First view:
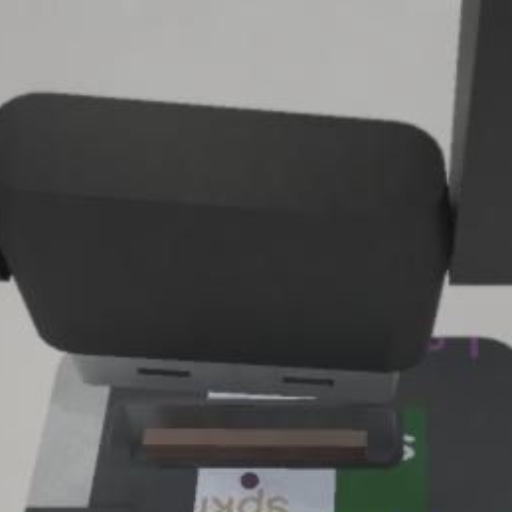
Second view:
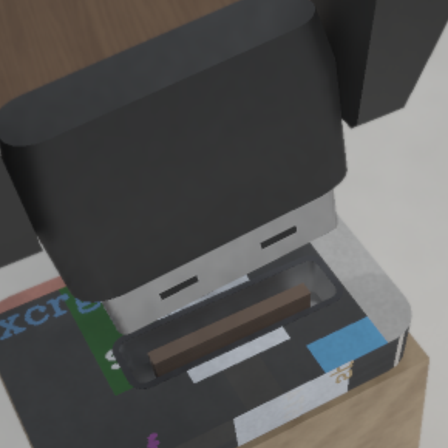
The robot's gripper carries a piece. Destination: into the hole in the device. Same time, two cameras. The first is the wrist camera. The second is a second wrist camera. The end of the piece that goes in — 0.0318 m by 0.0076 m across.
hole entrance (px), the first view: [254, 432]
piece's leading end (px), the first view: [241, 363]
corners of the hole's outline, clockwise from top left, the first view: [117, 404], [395, 406], [395, 462], [107, 459]
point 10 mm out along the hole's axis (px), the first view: [242, 371]
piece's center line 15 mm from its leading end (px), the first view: [230, 262]
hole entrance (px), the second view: [230, 318]
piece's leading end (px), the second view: [222, 264]
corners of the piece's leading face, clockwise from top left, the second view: [101, 303], [313, 197], [342, 227], [122, 339]
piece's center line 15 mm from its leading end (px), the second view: [190, 165]
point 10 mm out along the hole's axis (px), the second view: [223, 271]
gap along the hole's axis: 11 mm
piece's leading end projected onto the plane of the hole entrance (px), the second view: [230, 318]
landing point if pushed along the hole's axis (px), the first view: [254, 432]
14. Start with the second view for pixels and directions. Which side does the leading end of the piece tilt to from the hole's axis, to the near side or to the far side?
near side
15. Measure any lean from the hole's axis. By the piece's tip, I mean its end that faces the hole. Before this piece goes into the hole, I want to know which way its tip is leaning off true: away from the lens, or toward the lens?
Toward the lens
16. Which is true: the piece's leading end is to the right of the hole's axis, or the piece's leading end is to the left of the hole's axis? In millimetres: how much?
0 mm
